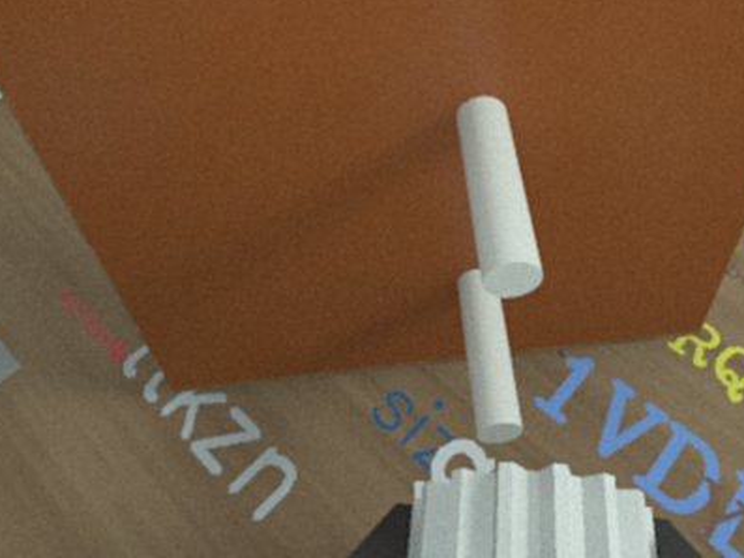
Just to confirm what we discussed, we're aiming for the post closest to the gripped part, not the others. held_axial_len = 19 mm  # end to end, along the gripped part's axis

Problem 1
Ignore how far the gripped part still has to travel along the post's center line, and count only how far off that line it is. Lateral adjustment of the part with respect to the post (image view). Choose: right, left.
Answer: Left
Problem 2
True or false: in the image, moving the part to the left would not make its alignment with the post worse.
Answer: True
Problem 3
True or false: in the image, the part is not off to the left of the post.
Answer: True
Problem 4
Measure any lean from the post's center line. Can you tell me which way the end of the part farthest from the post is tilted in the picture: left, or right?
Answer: Left
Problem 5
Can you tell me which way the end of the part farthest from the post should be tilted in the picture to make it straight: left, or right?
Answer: Right
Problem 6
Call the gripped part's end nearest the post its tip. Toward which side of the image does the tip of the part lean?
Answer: Right
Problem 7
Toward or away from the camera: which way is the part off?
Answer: Away from the camera
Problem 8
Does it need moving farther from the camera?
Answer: No.
